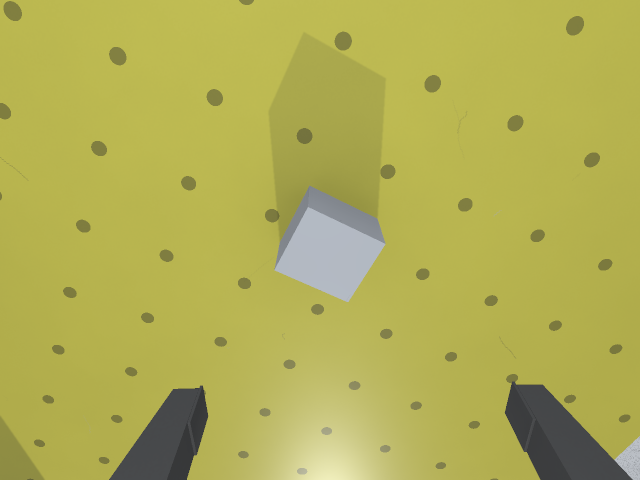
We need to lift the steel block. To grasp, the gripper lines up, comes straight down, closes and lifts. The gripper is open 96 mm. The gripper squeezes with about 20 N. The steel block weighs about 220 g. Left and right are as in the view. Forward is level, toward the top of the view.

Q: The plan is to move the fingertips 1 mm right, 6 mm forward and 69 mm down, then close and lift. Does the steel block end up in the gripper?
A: No.

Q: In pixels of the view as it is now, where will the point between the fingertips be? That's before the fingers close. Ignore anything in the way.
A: (347, 274)

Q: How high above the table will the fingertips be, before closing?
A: 8 mm

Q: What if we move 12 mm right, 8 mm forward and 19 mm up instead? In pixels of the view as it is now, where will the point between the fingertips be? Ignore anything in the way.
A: (409, 431)

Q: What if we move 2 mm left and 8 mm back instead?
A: (350, 418)

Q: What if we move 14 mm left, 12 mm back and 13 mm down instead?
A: (313, 396)

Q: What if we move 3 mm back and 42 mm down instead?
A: (348, 324)

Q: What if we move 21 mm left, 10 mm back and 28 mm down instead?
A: (297, 361)

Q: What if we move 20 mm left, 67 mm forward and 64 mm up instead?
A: (240, 396)

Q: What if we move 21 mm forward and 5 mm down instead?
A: (358, 336)
